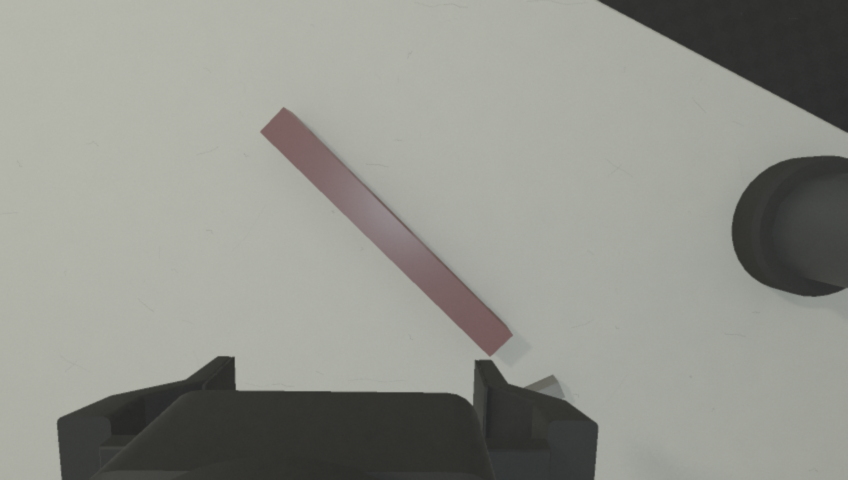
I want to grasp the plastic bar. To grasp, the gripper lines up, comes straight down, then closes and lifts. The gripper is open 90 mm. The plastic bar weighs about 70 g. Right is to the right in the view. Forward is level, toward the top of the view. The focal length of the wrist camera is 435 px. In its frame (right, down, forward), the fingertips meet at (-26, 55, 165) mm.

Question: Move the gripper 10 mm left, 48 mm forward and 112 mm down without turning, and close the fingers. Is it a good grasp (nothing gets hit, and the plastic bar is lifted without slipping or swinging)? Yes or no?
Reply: Yes
